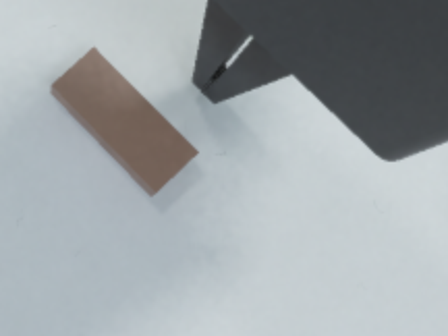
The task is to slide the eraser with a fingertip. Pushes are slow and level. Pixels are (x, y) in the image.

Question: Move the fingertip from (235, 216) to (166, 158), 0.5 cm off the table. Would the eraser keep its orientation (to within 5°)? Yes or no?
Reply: Yes
